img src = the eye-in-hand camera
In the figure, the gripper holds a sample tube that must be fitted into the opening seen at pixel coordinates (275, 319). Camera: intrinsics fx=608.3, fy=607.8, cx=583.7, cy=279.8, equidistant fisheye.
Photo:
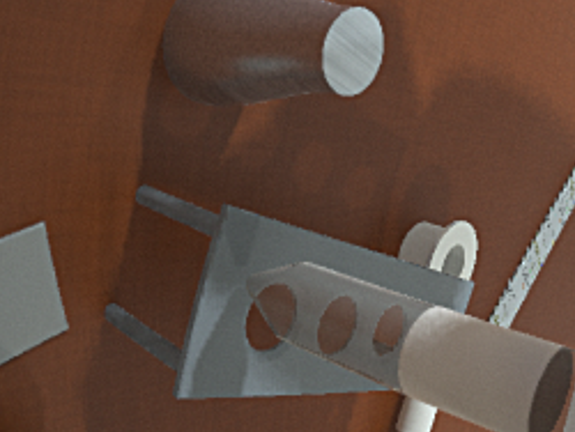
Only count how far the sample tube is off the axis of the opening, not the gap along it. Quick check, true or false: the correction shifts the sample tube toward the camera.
False

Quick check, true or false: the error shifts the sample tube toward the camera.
True

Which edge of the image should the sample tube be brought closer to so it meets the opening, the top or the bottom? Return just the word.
bottom

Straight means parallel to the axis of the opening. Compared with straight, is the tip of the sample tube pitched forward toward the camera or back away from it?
The tip is pitched back away from the camera.

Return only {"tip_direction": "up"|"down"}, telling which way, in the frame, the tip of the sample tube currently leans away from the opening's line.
{"tip_direction": "down"}

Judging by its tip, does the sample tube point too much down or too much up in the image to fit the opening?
down

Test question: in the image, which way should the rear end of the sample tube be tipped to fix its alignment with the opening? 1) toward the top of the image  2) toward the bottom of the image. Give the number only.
2
